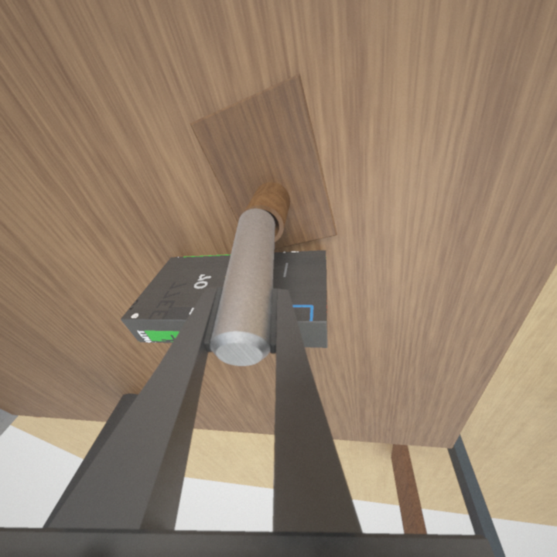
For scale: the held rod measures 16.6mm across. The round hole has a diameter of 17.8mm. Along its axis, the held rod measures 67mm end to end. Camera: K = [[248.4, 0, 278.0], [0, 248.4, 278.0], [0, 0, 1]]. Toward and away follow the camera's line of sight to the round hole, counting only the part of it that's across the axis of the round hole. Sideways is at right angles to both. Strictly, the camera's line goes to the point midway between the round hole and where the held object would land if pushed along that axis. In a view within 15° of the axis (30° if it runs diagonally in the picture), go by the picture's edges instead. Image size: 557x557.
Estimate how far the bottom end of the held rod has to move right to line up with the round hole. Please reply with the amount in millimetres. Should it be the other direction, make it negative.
2.8

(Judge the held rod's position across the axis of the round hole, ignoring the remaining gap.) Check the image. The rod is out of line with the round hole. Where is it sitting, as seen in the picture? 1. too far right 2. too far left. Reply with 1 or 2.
2

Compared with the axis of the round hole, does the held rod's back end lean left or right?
right

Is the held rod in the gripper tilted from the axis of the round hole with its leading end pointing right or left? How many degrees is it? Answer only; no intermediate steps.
left, 8.5°

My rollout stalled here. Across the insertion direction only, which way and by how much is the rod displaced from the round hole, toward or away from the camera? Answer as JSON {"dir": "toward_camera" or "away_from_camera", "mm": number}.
{"dir": "toward_camera", "mm": 5.7}

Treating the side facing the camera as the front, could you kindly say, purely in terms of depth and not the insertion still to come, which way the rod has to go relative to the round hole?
Toward the back
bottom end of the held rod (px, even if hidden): [257, 222]
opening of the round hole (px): [262, 225]
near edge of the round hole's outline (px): [268, 211]
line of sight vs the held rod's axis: 32.1°
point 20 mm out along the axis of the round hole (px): [253, 247]
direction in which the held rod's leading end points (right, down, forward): [0.01, -0.70, 0.72]
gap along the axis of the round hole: 8.8 mm
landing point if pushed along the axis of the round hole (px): [260, 214]
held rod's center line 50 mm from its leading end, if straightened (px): [224, 297]
